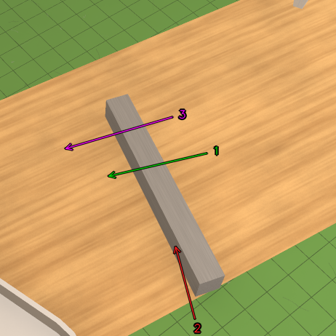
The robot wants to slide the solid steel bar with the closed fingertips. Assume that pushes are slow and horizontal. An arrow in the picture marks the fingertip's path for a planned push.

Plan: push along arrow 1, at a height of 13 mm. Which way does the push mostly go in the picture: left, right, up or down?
left

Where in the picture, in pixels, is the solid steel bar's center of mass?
(159, 187)

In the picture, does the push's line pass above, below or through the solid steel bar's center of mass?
Above it

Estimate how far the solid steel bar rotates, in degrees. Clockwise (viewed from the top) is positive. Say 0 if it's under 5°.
-29
